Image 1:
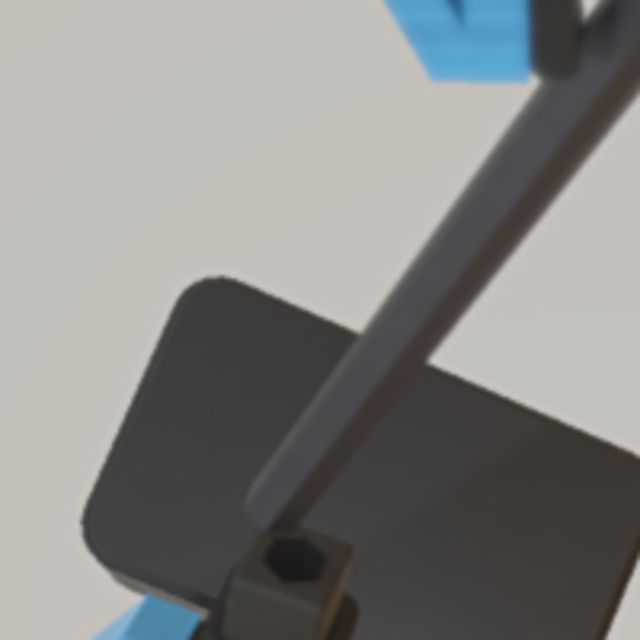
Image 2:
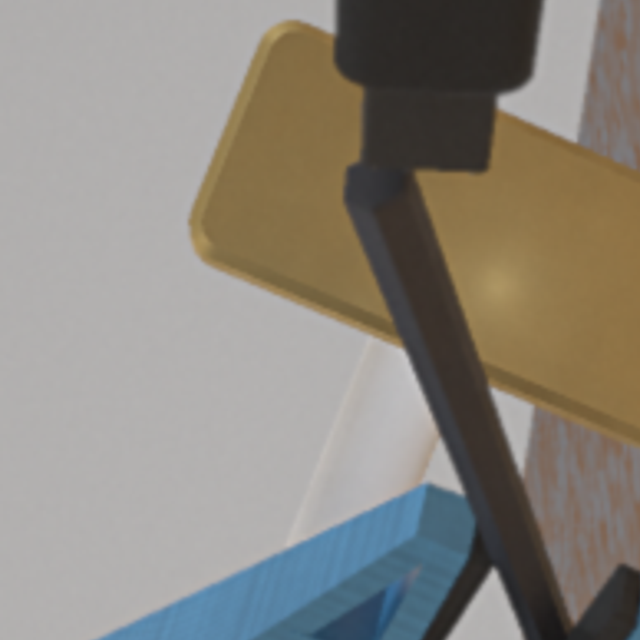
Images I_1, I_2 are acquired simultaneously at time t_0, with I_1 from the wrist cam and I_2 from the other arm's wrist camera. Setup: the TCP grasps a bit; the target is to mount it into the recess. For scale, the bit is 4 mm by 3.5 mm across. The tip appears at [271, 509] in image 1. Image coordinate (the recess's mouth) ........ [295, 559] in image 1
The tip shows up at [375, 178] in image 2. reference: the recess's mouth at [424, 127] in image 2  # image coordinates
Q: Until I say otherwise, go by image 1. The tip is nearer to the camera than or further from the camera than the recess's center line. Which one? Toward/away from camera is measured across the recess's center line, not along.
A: Further
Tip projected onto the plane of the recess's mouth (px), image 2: [379, 131]

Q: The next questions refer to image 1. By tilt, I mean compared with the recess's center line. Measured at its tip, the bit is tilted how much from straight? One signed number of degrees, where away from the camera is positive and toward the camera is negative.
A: +13°

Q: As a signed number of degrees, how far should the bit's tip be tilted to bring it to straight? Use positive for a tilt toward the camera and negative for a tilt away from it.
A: +13°
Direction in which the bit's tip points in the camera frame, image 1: [-0.46, 0.34, 0.82]
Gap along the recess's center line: 3.2 mm
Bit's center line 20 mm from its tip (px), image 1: [387, 355]

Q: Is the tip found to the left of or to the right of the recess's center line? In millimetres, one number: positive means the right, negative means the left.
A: -2.2

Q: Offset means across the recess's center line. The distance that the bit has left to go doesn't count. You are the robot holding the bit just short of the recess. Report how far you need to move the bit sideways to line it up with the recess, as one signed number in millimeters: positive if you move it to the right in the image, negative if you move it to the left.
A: +2.2 mm
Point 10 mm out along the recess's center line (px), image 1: [319, 453]

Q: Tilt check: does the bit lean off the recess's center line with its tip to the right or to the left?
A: Left

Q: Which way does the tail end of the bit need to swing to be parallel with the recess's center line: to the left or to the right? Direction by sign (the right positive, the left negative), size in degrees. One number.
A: -13
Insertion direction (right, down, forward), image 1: [-0.27, 0.59, 0.76]
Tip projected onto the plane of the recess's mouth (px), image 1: [264, 542]
